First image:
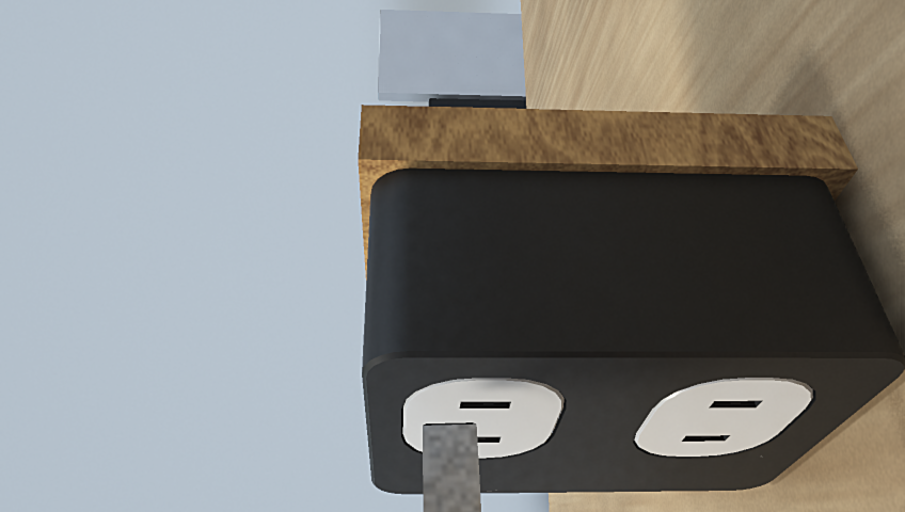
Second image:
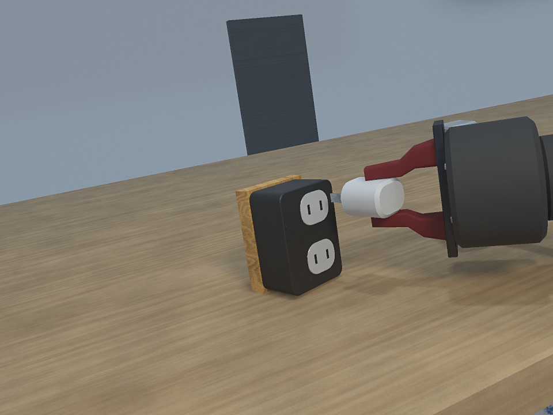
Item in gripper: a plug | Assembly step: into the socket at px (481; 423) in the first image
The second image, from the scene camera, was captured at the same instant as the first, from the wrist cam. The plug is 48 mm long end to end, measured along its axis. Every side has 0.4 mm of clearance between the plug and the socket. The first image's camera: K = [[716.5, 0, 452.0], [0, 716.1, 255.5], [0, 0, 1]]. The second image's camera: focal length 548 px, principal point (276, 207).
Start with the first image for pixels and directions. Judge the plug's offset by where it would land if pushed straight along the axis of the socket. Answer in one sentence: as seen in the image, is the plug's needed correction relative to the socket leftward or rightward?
Its needed correction is rightward.

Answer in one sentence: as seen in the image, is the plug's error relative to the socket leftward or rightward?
Its error is leftward.

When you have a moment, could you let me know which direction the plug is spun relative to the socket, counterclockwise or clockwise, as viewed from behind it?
Counterclockwise

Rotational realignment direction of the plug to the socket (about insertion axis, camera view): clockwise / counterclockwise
clockwise

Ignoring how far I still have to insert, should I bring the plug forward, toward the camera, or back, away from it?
I should bring it back.
